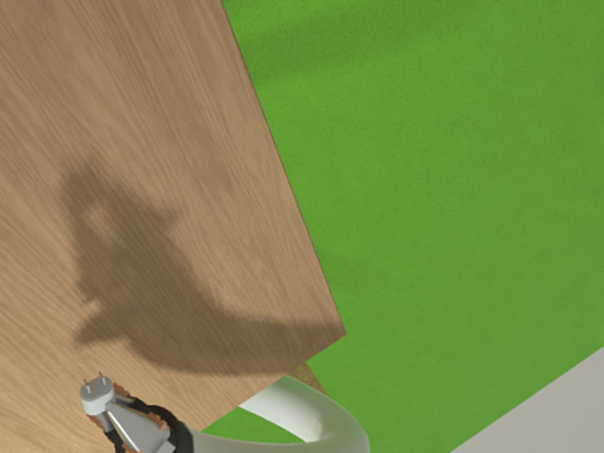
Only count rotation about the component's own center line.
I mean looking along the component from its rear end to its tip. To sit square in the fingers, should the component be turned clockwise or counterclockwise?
clockwise
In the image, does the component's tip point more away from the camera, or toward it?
toward
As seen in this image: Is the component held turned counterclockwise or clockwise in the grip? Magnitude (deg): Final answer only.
16 deg clockwise
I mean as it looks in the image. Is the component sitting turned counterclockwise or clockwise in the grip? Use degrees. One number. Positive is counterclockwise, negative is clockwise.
-16
